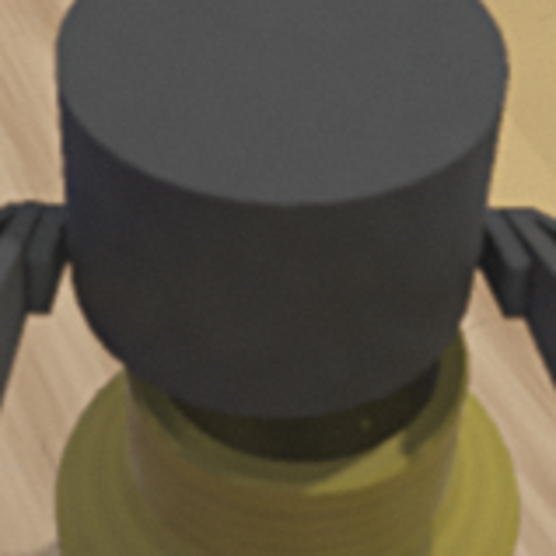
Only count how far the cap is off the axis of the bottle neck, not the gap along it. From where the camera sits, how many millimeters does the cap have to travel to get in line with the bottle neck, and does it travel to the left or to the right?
2.9 mm, to the right

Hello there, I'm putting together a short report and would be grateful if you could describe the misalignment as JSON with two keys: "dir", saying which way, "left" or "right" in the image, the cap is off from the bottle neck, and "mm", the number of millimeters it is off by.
{"dir": "left", "mm": 2.9}

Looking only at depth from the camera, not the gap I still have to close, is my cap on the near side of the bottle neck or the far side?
It's on the far side.
